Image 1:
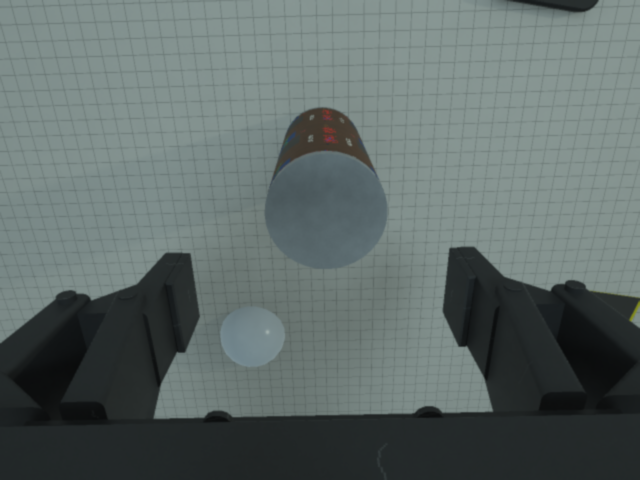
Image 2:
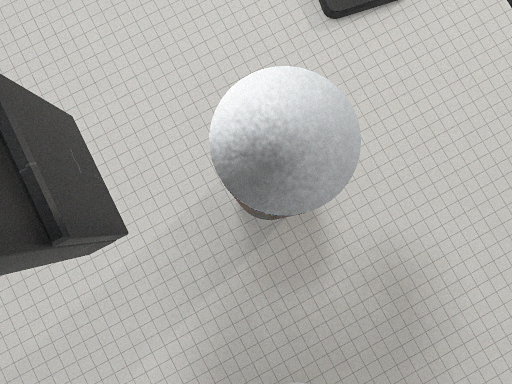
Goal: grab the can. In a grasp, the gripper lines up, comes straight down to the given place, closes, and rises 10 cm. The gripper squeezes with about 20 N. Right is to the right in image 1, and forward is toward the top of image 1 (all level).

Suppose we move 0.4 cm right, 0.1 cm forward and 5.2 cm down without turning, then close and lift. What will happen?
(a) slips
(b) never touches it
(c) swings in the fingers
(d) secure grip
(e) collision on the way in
b

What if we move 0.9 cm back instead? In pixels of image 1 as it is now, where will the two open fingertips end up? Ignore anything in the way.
(198, 308) and (442, 303)

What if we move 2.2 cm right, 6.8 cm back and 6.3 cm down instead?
(284, 341) and (441, 337)

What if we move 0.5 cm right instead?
(212, 285) and (461, 280)

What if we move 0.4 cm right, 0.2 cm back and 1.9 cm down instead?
(219, 263) and (440, 258)

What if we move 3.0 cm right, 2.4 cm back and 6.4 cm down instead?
(298, 260) and (467, 257)

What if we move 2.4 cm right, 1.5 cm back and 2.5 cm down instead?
(279, 287) and (487, 283)

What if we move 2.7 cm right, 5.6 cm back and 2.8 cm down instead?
(290, 368) and (477, 364)
